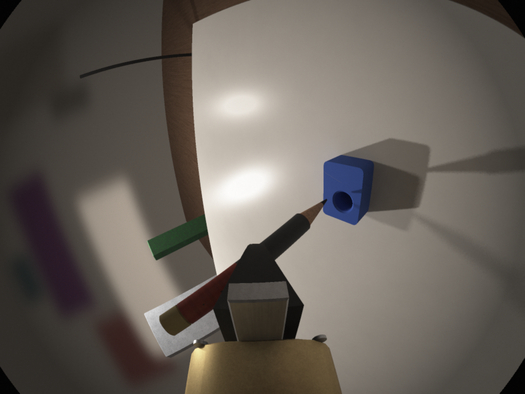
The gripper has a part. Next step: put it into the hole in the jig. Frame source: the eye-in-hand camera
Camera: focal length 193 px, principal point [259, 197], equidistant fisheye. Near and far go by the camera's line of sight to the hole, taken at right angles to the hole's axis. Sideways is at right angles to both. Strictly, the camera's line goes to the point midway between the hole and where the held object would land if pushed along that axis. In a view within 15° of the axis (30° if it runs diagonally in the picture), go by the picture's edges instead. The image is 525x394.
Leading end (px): [326, 199]
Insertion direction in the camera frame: [0.76, -0.37, 0.53]

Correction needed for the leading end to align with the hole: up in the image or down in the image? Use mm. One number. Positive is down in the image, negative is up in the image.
9.5

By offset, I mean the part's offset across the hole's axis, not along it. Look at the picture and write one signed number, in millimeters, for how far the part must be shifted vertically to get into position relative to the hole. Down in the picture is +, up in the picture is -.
+9.5 mm
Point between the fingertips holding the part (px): [256, 258]

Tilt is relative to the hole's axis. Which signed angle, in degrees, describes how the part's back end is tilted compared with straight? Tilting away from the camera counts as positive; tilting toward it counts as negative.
+7°

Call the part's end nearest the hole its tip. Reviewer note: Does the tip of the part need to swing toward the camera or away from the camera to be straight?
The tip needs to swing 7° away from the camera.

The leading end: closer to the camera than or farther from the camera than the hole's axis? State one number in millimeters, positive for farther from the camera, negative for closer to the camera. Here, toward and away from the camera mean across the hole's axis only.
4.1

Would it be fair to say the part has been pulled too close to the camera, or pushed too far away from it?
pushed
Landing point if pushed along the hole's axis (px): [332, 195]
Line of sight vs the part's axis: 48°
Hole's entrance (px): [342, 202]
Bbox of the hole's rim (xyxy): [333, 192, 351, 211]
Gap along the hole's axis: 9.8 mm

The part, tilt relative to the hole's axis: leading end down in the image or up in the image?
Up
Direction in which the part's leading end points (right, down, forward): [0.74, -0.50, 0.45]
